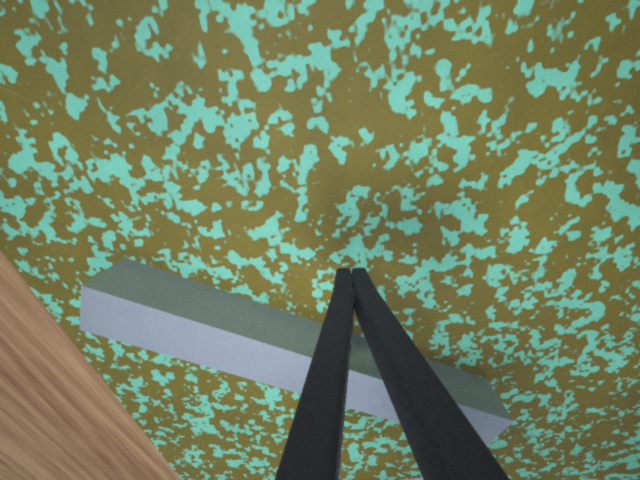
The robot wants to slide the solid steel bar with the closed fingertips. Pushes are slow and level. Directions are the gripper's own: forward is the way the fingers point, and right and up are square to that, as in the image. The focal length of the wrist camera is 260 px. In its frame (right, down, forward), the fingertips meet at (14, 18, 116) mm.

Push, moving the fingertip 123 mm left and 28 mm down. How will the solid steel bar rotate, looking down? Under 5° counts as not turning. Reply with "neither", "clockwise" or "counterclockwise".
counterclockwise
